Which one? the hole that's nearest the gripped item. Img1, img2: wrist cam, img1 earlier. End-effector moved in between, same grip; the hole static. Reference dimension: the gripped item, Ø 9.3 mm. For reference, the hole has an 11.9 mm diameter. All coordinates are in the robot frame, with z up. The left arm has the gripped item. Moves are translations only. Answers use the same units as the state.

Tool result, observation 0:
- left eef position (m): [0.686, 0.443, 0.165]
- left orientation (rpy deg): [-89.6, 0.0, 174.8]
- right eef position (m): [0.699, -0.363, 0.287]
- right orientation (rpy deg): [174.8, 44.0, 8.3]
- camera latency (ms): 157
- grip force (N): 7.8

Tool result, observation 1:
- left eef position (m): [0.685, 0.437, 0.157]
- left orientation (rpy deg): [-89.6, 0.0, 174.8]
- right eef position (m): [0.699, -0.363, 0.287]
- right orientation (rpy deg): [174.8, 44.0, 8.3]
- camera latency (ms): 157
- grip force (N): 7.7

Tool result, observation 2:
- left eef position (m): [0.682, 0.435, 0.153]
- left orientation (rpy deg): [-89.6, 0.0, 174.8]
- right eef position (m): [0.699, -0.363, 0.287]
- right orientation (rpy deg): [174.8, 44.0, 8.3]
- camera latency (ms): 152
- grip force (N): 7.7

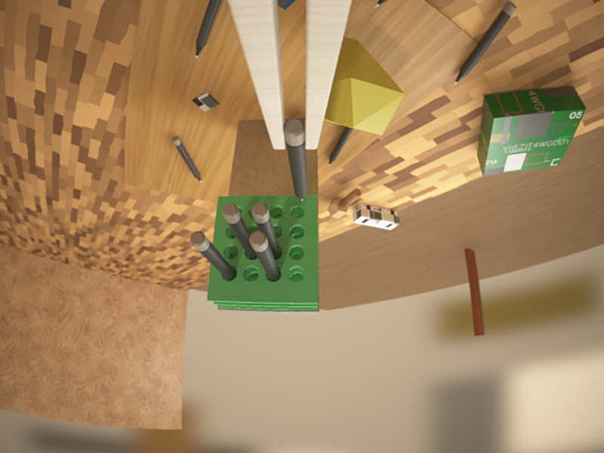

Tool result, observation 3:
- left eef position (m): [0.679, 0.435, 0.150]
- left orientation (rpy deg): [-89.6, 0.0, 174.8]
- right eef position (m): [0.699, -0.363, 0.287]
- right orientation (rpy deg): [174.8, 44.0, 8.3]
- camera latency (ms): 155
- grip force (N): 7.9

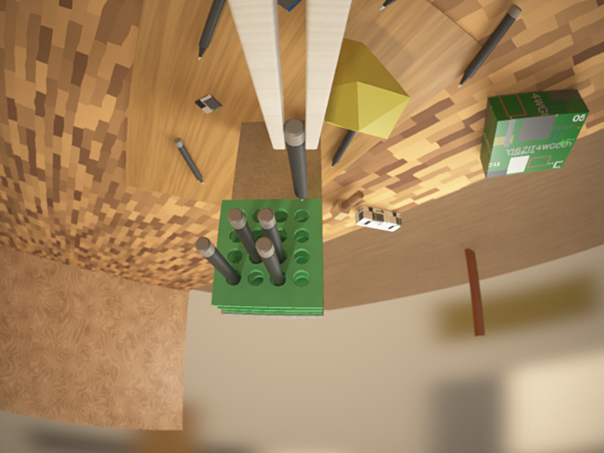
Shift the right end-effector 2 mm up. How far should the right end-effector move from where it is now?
[0.000, 0.000, 0.002]
